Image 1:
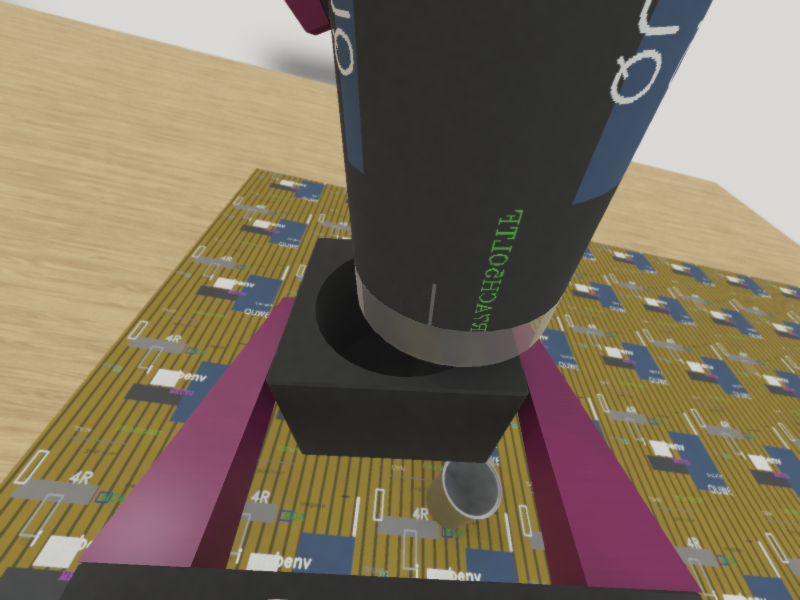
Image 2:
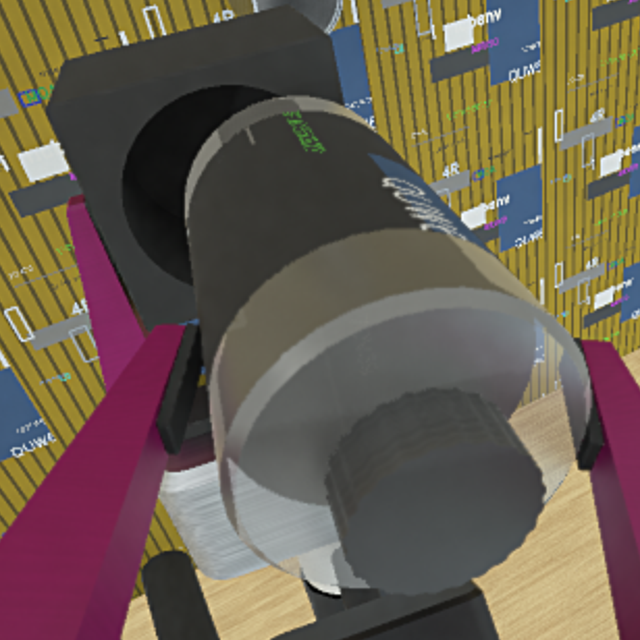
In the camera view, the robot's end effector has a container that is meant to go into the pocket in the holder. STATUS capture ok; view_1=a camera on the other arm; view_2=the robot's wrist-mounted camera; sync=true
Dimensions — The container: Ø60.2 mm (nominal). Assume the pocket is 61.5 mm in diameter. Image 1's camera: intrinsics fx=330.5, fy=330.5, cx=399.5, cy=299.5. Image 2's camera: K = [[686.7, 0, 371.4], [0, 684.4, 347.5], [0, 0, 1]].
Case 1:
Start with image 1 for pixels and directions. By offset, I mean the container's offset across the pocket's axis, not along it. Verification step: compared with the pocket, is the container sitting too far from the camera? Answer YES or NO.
NO
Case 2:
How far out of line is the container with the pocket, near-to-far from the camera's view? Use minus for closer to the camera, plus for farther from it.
-1.9 mm
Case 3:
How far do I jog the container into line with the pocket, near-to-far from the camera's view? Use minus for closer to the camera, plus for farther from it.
+1.9 mm
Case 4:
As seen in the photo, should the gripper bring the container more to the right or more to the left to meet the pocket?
It should bring it more to the left.
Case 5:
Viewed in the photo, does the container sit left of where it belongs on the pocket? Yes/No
No
